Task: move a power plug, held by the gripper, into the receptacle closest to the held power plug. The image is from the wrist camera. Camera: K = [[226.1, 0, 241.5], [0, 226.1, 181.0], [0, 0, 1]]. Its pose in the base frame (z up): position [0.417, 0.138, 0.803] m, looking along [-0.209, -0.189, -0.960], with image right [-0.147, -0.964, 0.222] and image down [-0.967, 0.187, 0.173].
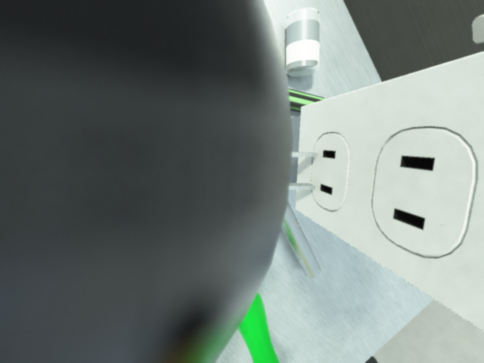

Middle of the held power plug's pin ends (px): (313, 170)
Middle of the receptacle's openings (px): (327, 171)
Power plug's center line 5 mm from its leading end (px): (301, 170)
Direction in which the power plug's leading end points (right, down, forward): [1.00, 0.00, 0.08]
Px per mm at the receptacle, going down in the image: 2.8
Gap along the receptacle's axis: 1 mm
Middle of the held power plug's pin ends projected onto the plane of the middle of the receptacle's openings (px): (314, 170)
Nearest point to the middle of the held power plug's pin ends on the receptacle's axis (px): (326, 172)
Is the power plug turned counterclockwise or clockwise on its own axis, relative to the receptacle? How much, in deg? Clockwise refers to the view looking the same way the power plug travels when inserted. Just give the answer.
Clockwise, 0.8 deg
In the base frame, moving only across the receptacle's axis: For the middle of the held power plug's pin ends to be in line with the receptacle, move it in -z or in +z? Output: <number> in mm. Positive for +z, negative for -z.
9
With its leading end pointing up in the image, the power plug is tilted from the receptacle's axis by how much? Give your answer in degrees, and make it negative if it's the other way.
-1.2
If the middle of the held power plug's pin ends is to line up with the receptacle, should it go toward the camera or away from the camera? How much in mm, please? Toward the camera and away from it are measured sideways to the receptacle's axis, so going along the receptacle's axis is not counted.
Toward, 9 mm
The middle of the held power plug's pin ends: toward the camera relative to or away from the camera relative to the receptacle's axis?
Away
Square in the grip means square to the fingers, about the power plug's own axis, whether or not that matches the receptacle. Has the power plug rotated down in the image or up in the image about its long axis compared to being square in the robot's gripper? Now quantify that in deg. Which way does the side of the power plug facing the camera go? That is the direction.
Down, 10.9 deg
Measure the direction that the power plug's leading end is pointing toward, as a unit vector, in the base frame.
[-0.16, -0.98, 0.14]
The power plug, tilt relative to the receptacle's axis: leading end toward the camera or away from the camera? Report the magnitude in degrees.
Toward, 8.0 deg
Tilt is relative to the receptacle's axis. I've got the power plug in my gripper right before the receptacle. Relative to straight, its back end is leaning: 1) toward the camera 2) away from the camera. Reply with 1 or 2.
2
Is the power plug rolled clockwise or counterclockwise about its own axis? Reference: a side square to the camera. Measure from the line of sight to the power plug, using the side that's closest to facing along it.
Clockwise
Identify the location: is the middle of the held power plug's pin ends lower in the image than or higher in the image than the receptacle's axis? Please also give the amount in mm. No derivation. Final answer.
Higher, 1 mm
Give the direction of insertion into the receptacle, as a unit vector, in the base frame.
[-0.16, -0.99, 0.00]
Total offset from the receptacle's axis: 9 mm
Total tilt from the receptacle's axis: 8.1 deg
